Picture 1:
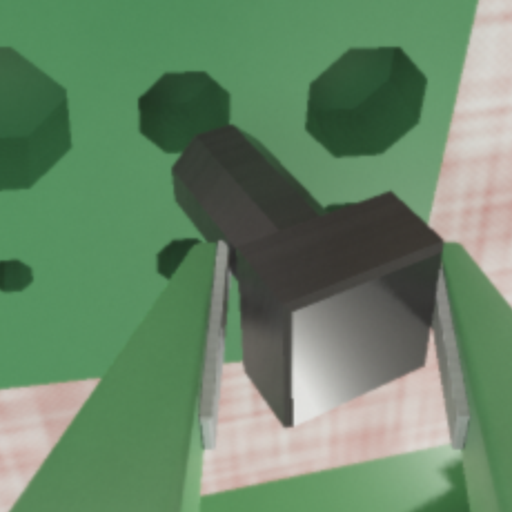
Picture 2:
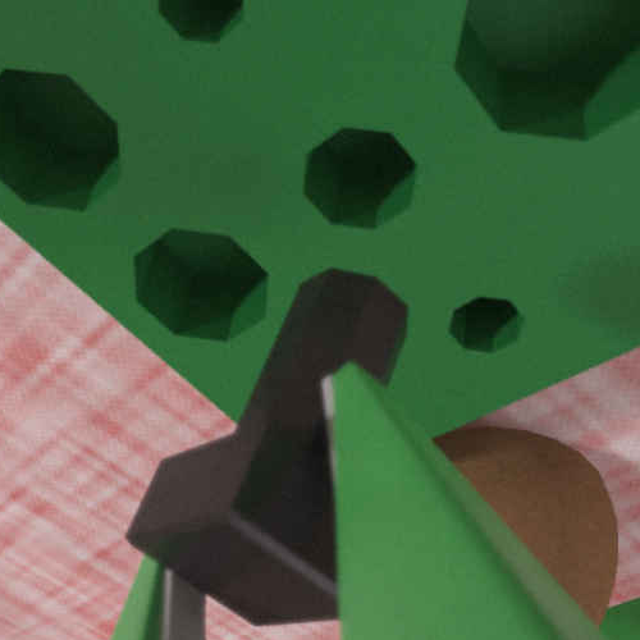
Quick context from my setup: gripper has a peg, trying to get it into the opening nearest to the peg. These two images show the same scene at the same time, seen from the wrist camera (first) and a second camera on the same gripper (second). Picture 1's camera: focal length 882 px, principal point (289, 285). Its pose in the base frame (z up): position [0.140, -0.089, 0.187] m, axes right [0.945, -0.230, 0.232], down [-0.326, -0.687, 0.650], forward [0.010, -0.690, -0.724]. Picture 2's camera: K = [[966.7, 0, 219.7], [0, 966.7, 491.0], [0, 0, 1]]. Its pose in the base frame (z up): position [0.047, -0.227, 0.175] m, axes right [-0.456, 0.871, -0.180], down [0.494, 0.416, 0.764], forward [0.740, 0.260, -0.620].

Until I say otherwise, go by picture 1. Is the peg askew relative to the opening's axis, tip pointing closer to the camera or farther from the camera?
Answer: Closer
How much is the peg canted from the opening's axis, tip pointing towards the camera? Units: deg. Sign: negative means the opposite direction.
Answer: +3.9
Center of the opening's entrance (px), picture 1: (185, 113)
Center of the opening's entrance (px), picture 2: (359, 180)
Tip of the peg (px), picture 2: (353, 309)
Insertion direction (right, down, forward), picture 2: [0.18, -0.76, 0.62]
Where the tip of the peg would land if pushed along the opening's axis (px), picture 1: (192, 92)
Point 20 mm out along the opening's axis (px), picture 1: (200, 167)
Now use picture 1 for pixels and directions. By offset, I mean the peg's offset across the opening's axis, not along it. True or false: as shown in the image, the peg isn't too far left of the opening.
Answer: True
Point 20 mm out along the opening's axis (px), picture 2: (348, 251)
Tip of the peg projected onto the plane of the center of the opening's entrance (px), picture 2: (369, 204)
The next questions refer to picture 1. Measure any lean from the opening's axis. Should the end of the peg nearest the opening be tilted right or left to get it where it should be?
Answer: right
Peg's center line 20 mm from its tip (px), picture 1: (270, 231)
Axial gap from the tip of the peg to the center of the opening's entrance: 28.4 mm
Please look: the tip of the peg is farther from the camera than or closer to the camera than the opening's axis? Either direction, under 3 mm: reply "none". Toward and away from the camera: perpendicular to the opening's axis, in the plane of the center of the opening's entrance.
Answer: Closer
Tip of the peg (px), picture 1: (216, 170)
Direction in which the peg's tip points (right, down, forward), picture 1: [-0.49, -0.59, 0.64]
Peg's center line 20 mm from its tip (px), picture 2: (312, 411)
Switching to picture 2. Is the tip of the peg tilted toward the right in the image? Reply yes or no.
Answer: yes
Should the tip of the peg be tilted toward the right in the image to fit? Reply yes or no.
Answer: no
